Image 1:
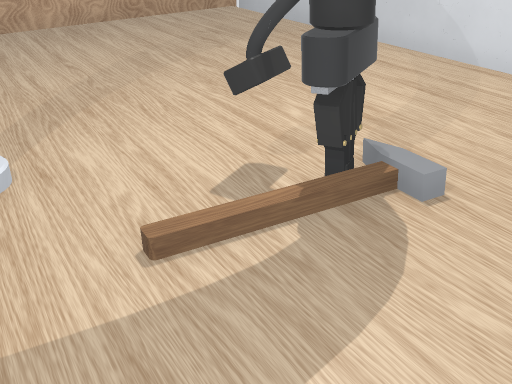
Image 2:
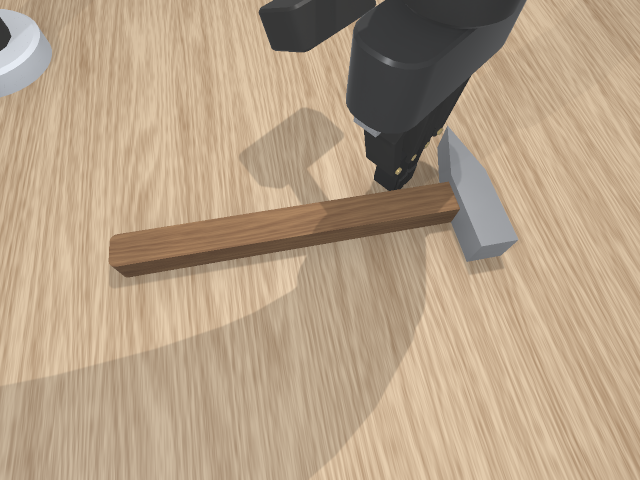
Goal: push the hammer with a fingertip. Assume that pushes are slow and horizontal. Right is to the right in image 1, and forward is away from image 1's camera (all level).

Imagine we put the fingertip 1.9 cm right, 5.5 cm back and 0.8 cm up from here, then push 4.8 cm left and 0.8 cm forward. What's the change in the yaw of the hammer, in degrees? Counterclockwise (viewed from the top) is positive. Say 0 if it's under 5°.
-17
